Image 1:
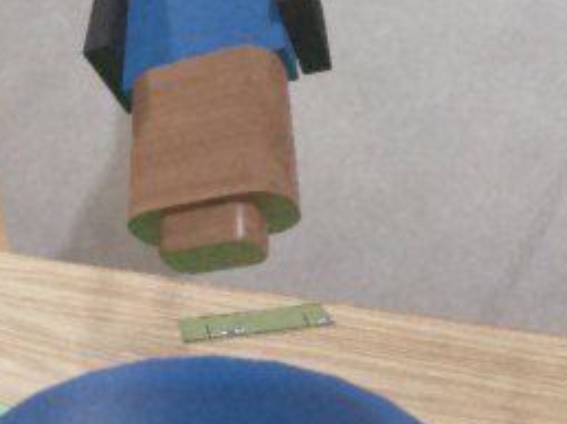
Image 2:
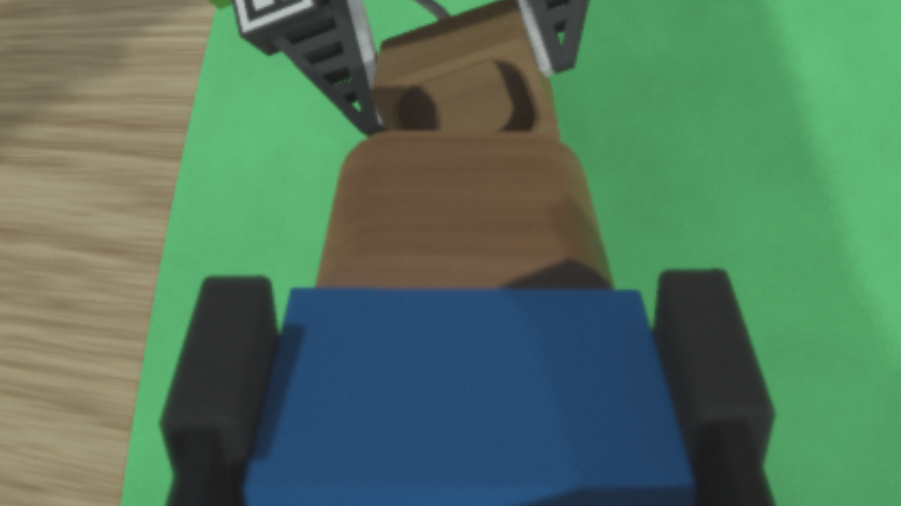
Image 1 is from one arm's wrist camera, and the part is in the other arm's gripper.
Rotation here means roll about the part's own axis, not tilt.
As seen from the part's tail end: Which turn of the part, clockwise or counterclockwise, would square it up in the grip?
counterclockwise
